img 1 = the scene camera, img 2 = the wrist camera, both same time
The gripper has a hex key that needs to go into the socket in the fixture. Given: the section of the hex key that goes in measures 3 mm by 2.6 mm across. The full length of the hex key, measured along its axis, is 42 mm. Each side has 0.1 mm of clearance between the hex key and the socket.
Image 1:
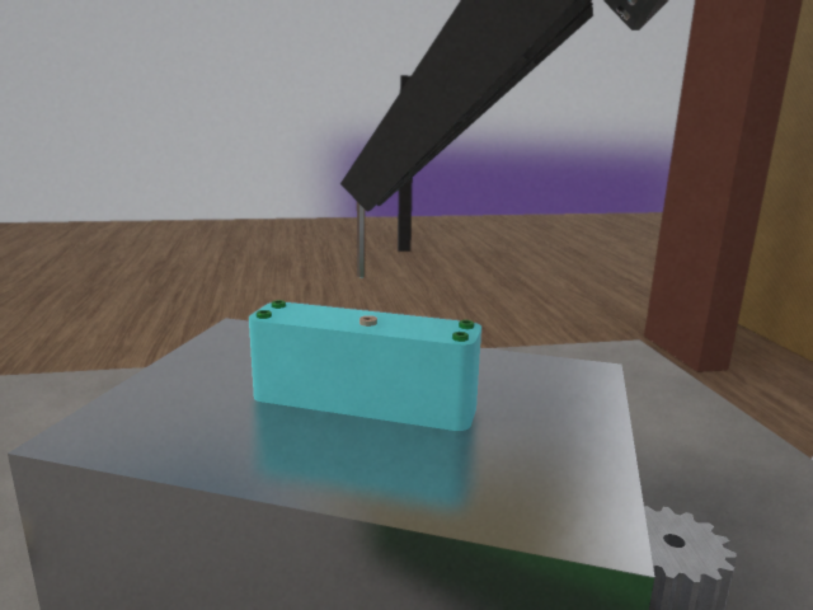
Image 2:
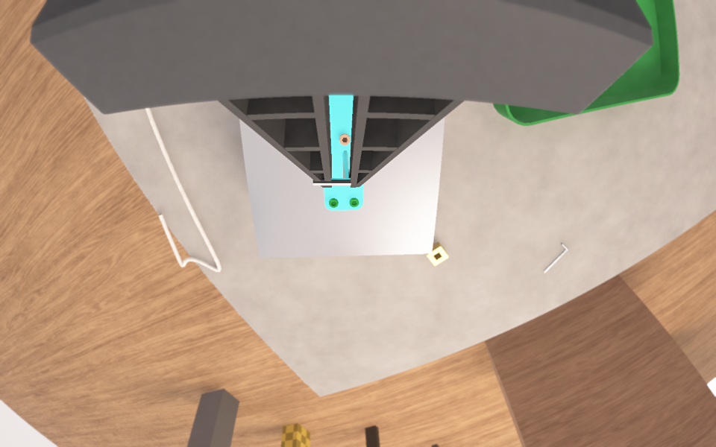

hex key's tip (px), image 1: (361, 276)
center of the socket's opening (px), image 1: (368, 318)
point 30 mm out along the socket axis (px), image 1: (368, 238)
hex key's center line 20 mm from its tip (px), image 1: (361, 221)
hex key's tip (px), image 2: (345, 152)
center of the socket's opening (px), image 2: (344, 139)
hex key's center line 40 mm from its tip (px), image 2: (347, 181)
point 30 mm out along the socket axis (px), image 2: (345, 156)
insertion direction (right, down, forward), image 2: [-0.04, -0.48, 0.87]
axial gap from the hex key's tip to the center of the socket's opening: 15.8 mm
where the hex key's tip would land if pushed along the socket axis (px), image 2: (344, 144)
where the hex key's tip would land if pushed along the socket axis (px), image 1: (361, 317)
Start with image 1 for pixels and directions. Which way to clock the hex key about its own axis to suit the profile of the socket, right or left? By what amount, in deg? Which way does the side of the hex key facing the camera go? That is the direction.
Hard to tell from this view: probably between 25 degrees left and 18 degrees right. I'd look again from closer, or from another side.
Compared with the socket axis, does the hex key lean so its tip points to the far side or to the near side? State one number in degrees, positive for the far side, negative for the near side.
0
